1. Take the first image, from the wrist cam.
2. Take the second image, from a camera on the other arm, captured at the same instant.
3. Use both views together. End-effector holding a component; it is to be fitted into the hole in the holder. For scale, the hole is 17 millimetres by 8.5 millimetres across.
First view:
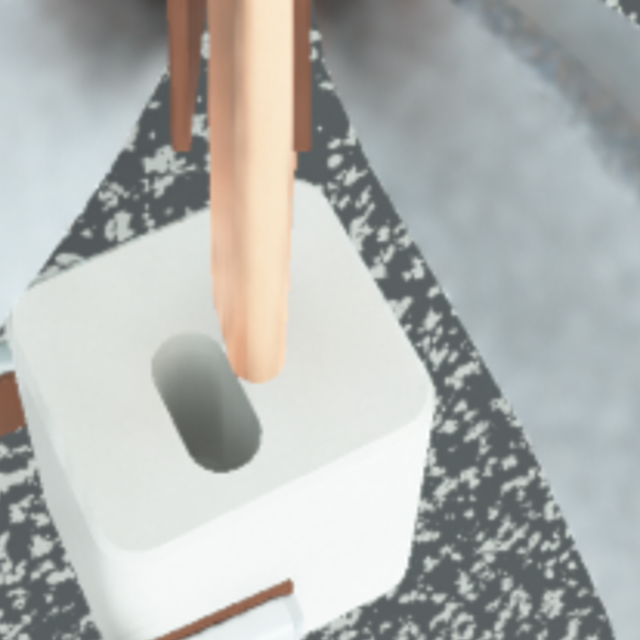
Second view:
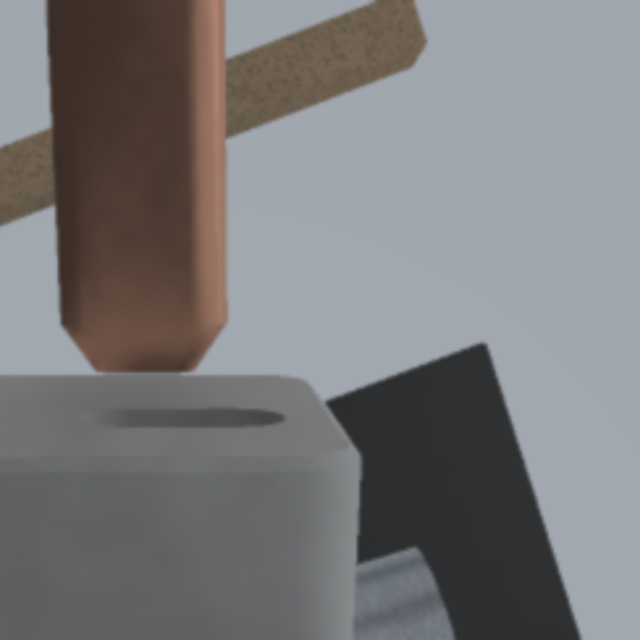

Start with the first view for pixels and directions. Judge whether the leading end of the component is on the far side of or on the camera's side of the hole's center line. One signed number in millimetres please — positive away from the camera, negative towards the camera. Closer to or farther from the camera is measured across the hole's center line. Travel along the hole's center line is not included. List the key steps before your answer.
The first view: leading end at (247, 340), hole at (205, 400)
The second view: leading end at (144, 370), hole at (183, 417)
Let g be the gap along the axis, d the offset away from the first view's camera, and s the offset to the right in the first view
s ≈ 4.7 mm
In the first view it looks 6.0 mm out along the axis: 0.41 g + 0.91 d - 0.03 s = 6.0
In the second view it looks 3.9 mm out along the axis: 0.98 g + 0.07 d + 0.17 s = 3.9
Solving: g = 2.8 mm, d = 5.5 mm
Final answer: 5.5

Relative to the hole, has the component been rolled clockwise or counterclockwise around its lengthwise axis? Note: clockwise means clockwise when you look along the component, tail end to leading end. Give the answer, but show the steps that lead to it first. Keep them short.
Across its leading end, its midline runs from (231, 343) to (262, 336)
Matched to the hole, that would run from (232, 346) to (261, 333)
So it's rolled about 12° clockwise
Final answer: Clockwise

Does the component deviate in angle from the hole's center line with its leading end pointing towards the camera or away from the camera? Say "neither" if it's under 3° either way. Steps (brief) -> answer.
If it were straight, the component would be seen about 26° from end-on
It's seen about 28° from end-on
Its tail end leans 28 - 26 = 2° away from the camera, so its leading end points towards the camera
Final answer: neither

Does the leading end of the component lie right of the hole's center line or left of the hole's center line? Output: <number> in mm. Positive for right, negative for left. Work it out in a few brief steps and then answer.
Leading end at (247, 340), hole at (205, 400)
Gap along the axis ≈ 2.8 mm
Pushed straight in, it lands at (247, 351)
Its miss has a component of 43.0 px right
Scale that way ≈ 9.15 px/mm
Offset = 43.0 / 9.15 = 4.7 mm
Final answer: 4.7
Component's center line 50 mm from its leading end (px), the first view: (251, 72)
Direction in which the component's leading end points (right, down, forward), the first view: [-0.03, 0.67, 0.74]
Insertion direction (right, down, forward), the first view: [-0.02, 0.64, 0.77]
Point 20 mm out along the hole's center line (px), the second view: (184, 158)
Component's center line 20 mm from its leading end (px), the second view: (138, 118)
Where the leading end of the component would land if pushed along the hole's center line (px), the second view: (145, 404)
